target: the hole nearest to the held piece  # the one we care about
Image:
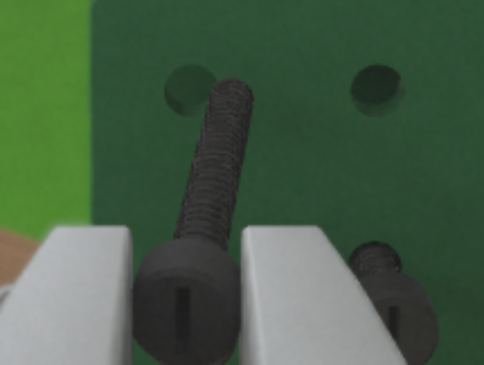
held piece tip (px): [232, 97]
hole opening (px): [191, 91]
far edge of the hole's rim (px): [192, 117]
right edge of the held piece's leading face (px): [254, 97]
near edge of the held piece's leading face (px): [230, 76]
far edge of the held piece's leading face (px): [233, 117]
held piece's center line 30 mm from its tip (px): [197, 255]
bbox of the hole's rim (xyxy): [164, 64, 219, 117]
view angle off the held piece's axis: 28°
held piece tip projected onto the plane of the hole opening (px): [231, 86]
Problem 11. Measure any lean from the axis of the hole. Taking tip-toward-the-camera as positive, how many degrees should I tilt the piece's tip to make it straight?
-7 degrees
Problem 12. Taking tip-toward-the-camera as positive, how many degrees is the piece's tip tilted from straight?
7 degrees
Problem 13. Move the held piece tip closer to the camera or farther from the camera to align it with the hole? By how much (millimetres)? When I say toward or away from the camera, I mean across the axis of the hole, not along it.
farther, 0.4 mm
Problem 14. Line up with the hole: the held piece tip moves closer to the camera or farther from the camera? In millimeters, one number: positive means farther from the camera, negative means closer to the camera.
+0.4
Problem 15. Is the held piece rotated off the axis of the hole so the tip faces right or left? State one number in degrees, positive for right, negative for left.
+8
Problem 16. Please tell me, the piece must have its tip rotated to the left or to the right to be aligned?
To the left.
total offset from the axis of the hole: 4.4 mm
